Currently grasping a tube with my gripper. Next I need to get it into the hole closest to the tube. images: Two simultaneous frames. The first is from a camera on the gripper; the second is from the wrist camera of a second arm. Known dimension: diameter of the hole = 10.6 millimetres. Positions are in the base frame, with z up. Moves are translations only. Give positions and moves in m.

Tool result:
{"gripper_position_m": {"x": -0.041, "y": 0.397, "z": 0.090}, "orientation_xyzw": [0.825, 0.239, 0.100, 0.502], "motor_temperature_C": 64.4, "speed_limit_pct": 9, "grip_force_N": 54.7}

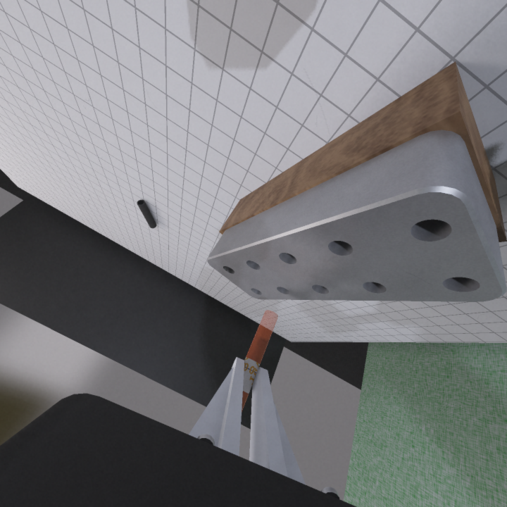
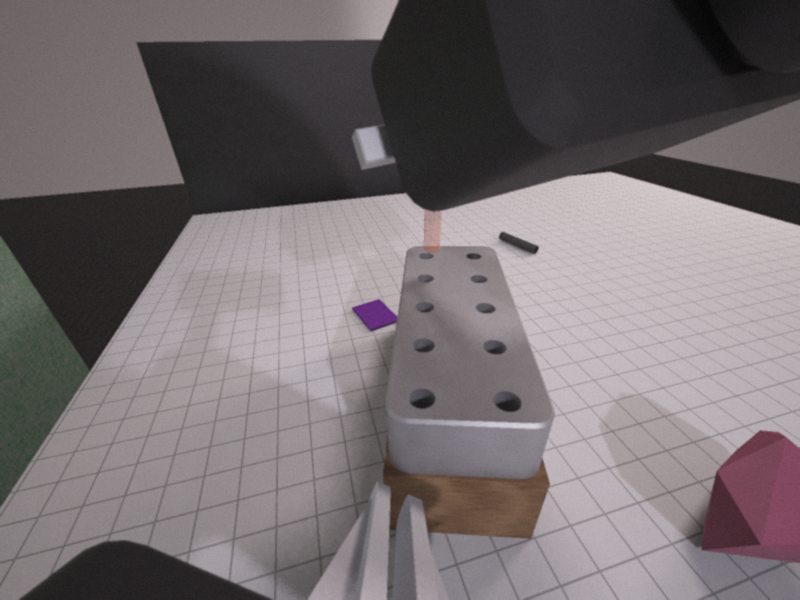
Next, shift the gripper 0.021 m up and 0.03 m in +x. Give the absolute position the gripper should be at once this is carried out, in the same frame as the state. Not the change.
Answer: {"x": -0.011, "y": 0.397, "z": 0.111}
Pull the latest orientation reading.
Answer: [0.825, 0.239, 0.100, 0.502]
